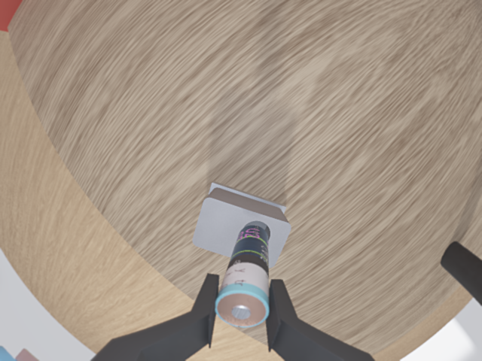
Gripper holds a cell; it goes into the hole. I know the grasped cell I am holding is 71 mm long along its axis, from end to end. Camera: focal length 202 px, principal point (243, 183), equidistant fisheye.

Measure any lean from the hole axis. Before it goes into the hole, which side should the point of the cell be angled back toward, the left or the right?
It should be angled back toward the left.

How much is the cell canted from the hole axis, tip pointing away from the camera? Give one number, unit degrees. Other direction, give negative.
+1

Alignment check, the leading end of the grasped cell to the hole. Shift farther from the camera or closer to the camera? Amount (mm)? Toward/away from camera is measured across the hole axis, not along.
1.2 mm farther

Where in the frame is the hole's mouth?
(256, 234)

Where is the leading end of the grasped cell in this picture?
(252, 239)

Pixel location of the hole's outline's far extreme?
(257, 247)

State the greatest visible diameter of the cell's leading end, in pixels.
30

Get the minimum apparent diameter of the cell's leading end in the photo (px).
27

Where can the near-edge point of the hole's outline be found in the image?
(254, 220)

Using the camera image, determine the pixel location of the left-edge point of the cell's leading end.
(237, 240)

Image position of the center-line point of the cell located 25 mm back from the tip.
(250, 256)

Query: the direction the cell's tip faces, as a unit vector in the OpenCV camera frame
[0.11, -0.15, 0.98]

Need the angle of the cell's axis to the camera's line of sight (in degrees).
25

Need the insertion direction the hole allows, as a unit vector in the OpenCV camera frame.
[0.01, -0.15, 0.99]

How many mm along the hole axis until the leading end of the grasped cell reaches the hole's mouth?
10.2 mm

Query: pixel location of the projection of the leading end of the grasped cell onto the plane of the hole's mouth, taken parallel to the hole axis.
(252, 233)
